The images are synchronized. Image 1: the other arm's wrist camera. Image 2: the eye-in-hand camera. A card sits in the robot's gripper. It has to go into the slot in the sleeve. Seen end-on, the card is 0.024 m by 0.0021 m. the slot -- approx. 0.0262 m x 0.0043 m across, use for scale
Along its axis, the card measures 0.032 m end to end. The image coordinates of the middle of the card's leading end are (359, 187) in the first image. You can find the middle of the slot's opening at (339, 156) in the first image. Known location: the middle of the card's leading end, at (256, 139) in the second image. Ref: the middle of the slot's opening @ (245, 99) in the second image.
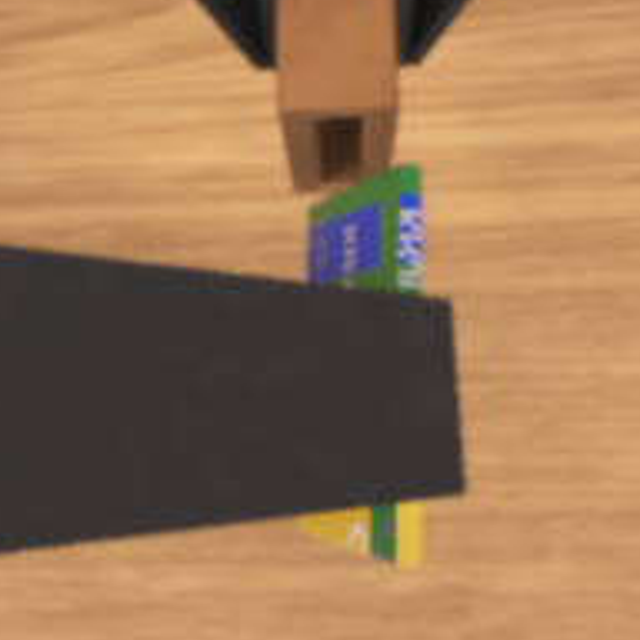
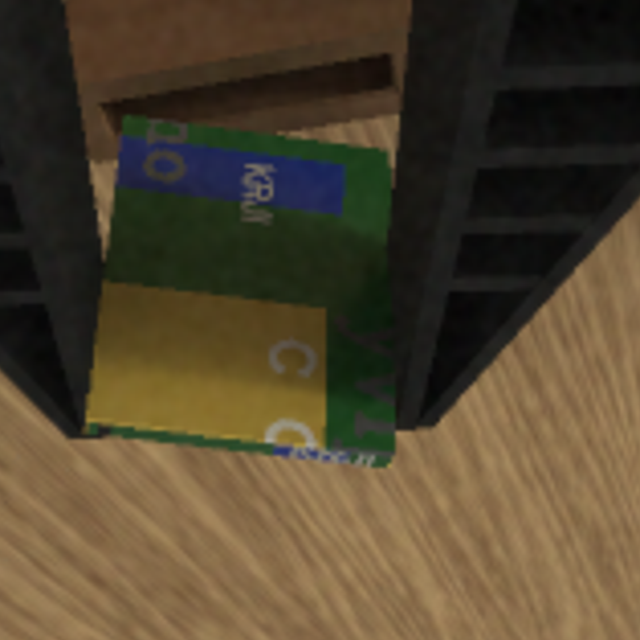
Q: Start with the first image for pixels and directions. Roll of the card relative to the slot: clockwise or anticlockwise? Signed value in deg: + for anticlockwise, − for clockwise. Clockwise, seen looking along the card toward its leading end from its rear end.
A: -21

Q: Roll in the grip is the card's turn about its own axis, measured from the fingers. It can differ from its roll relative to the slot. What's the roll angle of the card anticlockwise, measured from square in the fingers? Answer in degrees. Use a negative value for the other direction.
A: -9

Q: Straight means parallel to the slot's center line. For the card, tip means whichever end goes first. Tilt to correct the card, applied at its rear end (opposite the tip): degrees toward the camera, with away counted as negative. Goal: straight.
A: 2°

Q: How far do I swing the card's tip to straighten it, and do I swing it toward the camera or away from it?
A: 2°, away from the camera

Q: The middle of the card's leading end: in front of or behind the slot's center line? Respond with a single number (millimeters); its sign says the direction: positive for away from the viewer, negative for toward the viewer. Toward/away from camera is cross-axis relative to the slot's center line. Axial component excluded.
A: -1

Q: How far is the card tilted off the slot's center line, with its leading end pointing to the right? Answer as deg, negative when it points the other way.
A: 3

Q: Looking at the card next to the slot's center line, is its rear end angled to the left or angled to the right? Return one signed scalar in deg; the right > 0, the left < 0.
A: -3
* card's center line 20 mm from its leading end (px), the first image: (355, 403)
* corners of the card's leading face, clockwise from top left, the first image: (308, 204), (399, 163), (422, 165), (327, 206)
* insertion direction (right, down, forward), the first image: [-0.01, -0.94, 0.34]
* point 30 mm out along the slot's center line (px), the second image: (248, 385)
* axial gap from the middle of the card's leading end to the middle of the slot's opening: 3 mm
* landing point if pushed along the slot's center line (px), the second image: (255, 112)
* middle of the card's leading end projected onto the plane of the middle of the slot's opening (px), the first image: (358, 154)
